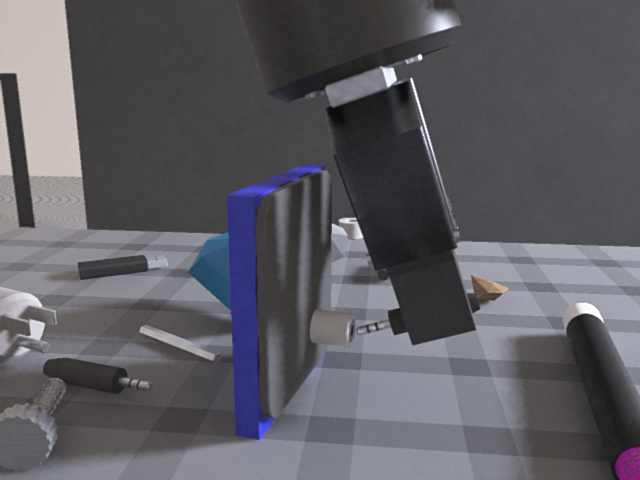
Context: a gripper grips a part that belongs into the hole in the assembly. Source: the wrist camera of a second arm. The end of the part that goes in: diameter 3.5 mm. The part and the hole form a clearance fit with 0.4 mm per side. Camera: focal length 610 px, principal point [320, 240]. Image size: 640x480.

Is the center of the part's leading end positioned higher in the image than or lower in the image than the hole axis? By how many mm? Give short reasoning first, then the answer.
Tip at [357, 331], hole at [352, 330]
Gap along the axis ≈ 1.4 mm
Pushed straight in, it lands at [353, 331]
Its miss has a component of 0.2 px down in the image
Scale that way ≈ 2.58 px/mm
Offset = 0.2 / 2.58 = 0.1 mm
Answer: lower, 0.1 mm
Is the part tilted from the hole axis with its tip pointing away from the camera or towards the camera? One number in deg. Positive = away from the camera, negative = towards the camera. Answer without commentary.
-1
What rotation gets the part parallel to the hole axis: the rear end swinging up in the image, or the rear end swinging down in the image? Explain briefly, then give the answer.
Tip at [357, 331]
30 mm back along its center line: [431, 312]
If it were straight, that would be at [434, 341]
The difference has a component of 28.7 px up in the image
At about 2.65 px/mm, that's 28.7 / 2.65 = 10.8 mm
Its rear end leans asin(10.8 / 30) = 21° that way, so its tip points down in the image
Answer: down
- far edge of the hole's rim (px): [353, 330]
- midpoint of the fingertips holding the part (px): [442, 322]
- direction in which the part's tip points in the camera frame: [-0.94, 0.27, 0.22]
